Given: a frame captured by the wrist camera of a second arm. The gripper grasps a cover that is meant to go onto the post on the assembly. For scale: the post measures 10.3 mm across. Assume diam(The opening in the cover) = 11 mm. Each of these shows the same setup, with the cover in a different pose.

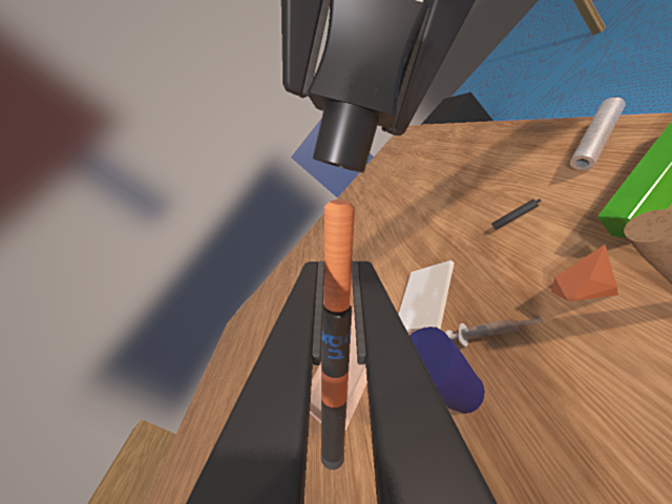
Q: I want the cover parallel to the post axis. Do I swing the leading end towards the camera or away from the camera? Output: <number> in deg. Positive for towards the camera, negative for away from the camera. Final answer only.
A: -10
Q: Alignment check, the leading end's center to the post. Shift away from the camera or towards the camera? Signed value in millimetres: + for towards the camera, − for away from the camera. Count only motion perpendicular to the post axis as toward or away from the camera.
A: +2
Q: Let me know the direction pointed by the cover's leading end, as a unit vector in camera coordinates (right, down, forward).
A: [-0.26, 0.94, 0.24]
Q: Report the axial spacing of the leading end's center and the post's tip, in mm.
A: 11 mm

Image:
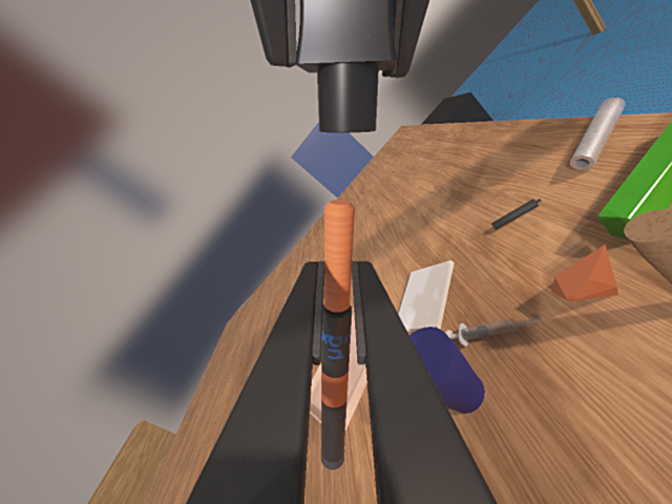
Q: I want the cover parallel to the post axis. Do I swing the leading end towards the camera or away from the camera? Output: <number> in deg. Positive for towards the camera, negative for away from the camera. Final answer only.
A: +1
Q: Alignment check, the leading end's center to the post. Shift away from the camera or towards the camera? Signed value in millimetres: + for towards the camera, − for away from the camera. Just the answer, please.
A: +2
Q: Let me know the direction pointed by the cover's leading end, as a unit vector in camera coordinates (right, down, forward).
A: [0.01, 0.90, 0.43]
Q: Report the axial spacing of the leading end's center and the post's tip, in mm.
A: 22 mm

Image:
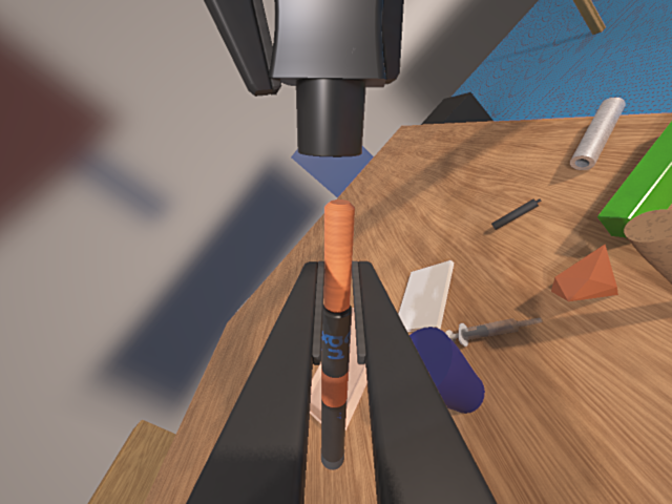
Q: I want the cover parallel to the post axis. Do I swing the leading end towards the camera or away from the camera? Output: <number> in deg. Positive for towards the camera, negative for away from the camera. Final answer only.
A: 0
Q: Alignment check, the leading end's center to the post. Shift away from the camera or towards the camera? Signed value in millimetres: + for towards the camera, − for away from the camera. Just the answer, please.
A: -12
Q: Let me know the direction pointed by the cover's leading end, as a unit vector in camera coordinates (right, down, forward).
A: [-0.03, 0.91, 0.42]
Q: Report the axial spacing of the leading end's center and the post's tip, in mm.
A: 17 mm

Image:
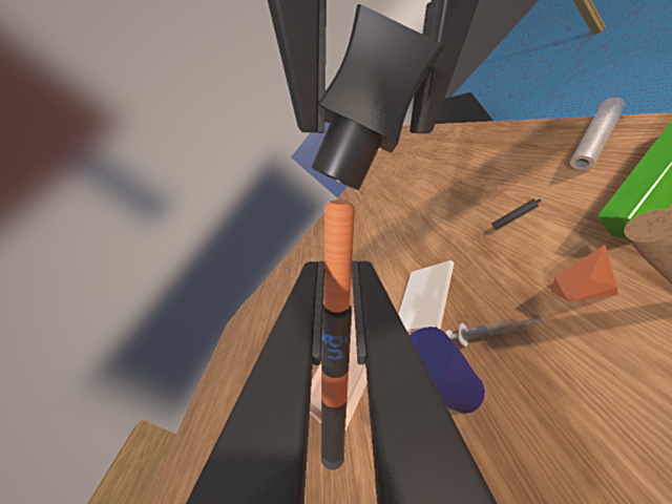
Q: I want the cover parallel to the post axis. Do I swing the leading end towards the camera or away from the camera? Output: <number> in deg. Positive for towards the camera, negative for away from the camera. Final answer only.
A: -13
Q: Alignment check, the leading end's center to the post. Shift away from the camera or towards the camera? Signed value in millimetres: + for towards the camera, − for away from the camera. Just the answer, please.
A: +2
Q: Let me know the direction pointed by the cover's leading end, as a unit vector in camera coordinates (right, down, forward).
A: [-0.42, 0.89, 0.19]
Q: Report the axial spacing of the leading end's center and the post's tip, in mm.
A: 7 mm

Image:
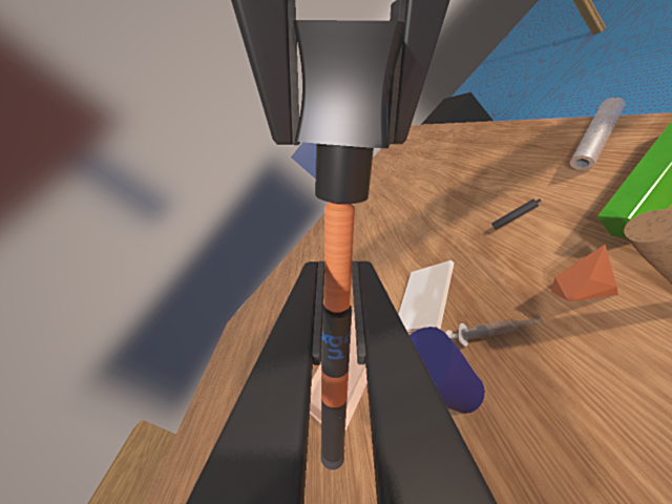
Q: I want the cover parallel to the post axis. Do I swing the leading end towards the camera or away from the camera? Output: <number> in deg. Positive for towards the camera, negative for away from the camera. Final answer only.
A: +2
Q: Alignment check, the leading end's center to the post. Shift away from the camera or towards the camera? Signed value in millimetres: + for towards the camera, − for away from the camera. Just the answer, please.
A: -1
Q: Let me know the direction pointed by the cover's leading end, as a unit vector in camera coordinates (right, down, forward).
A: [-0.05, 0.90, 0.44]
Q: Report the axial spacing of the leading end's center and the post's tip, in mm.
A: 2 mm

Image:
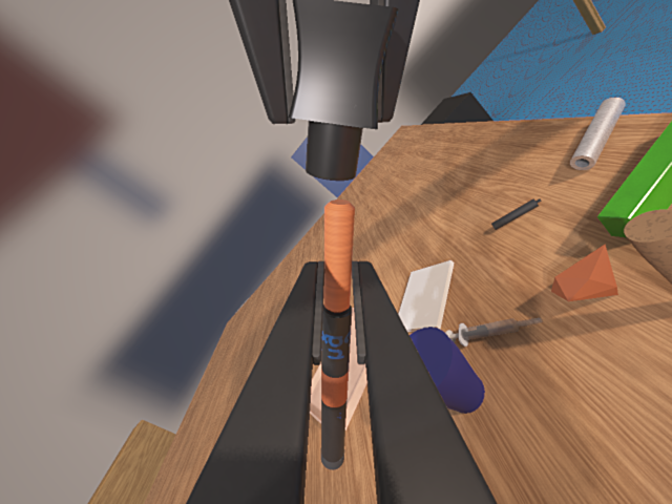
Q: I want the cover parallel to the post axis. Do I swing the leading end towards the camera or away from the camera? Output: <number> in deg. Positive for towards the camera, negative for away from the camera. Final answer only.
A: +5
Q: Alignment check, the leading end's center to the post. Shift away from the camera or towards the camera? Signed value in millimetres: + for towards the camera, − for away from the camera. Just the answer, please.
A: +7
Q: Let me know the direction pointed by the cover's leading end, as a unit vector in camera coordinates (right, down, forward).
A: [-0.11, 0.87, 0.49]
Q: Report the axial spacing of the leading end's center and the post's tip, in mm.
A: 8 mm

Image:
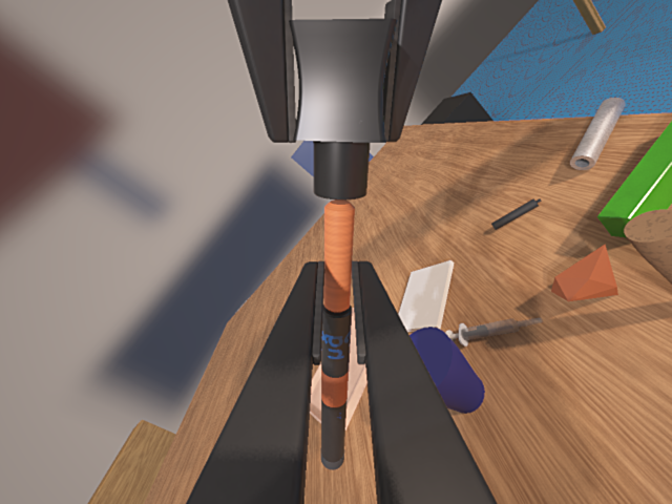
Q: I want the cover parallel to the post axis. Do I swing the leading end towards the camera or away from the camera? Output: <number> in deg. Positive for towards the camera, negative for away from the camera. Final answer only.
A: 0
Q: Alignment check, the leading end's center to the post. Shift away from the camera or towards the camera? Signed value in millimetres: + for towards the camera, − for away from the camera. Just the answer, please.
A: 0
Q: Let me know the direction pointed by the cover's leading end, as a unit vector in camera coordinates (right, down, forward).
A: [-0.02, 0.91, 0.42]
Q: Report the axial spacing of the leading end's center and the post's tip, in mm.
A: 3 mm

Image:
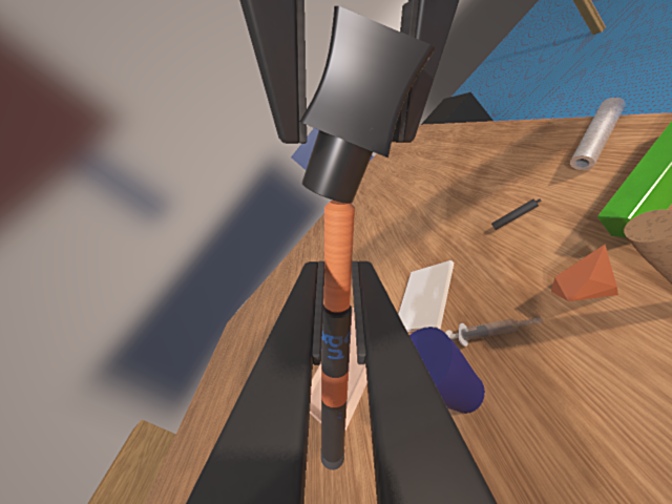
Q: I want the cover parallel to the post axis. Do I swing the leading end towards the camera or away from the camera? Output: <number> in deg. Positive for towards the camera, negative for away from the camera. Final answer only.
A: -3
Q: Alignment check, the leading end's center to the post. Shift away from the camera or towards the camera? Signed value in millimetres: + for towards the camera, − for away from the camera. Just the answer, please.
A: -2
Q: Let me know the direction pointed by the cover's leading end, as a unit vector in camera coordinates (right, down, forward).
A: [-0.36, 0.87, 0.35]
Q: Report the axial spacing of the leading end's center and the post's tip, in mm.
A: 4 mm
